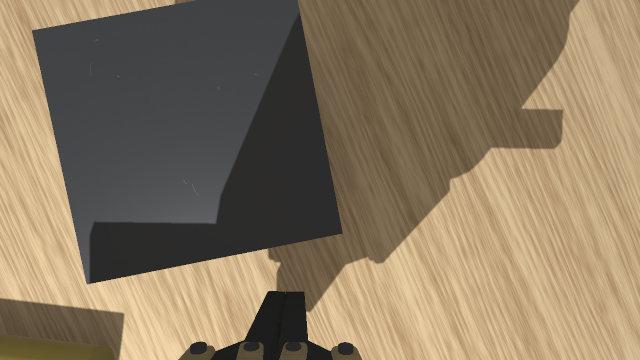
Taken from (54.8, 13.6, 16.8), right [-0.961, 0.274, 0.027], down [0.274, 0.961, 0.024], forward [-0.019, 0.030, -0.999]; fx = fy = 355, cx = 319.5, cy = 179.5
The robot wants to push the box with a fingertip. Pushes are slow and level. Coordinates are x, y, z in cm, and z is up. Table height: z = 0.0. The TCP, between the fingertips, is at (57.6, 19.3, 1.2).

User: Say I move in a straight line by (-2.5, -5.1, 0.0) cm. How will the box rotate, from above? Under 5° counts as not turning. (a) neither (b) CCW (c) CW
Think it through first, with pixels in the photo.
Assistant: The push goes from (285, 312) to (307, 186).
In the photo, it goes mostly up.
The center of mass is at (223, 144). Projected to the push's height, it's at (237, 148).
The push's line passes right of the center of mass.
Pushing up, right of the center of mass, turns it counterclockwise.
Answer: b
